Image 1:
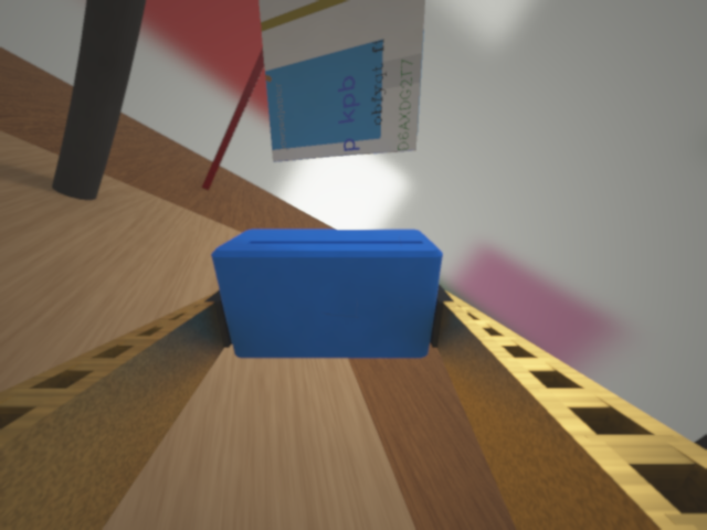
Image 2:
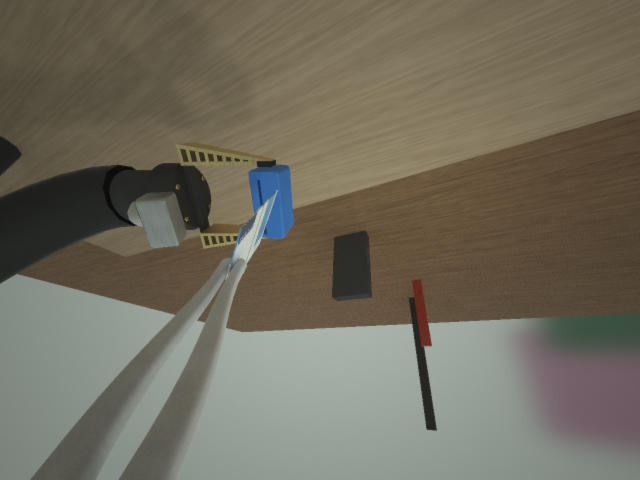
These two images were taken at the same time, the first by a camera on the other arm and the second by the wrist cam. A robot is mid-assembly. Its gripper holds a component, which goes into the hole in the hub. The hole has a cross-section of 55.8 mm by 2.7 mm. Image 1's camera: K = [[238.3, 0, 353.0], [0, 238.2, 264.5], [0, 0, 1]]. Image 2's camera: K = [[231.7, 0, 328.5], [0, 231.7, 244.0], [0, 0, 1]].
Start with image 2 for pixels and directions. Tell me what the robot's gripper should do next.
Swing the component's rear end 7 degrees left, pivoting on its tip. Roll it 23 degrees counterclockwise, as seen from its rear end. Shift the component 15.6 mm left. Then push it straight in.
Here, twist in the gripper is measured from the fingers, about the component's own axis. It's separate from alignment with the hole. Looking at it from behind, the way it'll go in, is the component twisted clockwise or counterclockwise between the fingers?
clockwise
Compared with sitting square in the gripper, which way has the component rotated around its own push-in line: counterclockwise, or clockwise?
It has rotated clockwise, by 23 degrees.
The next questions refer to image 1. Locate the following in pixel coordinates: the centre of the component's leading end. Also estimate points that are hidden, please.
(335, 156)
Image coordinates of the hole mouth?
(335, 242)
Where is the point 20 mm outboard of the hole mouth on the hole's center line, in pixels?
(333, 175)
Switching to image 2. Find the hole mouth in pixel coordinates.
(262, 208)
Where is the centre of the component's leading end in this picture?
(267, 217)
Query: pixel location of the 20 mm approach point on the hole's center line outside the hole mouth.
(253, 215)
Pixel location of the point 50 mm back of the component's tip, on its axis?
(249, 242)
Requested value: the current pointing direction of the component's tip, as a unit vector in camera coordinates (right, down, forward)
[0.02, -0.44, 0.90]
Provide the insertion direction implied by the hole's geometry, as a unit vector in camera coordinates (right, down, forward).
[0.13, -0.44, 0.89]
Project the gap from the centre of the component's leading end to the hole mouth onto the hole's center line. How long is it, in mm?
25.6 mm
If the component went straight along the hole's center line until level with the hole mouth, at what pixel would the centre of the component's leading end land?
(277, 208)
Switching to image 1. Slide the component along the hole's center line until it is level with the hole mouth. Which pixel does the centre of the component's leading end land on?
(337, 230)
